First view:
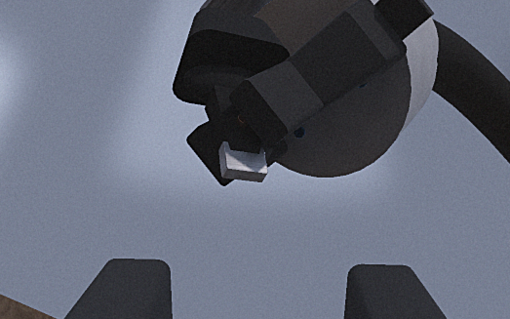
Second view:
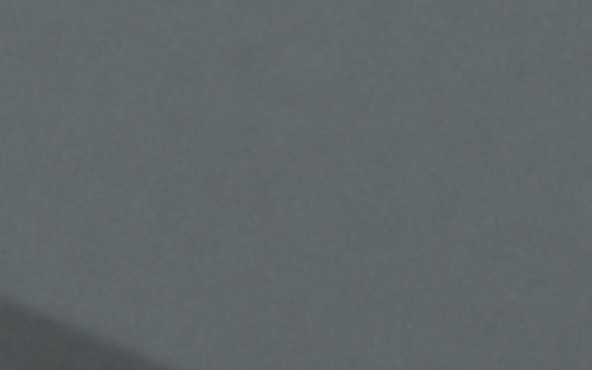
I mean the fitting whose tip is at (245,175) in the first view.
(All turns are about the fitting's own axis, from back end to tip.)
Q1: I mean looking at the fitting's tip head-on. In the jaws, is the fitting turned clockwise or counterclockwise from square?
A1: Counterclockwise

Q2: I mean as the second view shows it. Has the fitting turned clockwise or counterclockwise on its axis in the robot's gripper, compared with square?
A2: Clockwise

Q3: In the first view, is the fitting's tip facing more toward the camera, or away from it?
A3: Toward

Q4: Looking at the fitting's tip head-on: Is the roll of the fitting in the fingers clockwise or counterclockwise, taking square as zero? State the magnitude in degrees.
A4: 20° counterclockwise
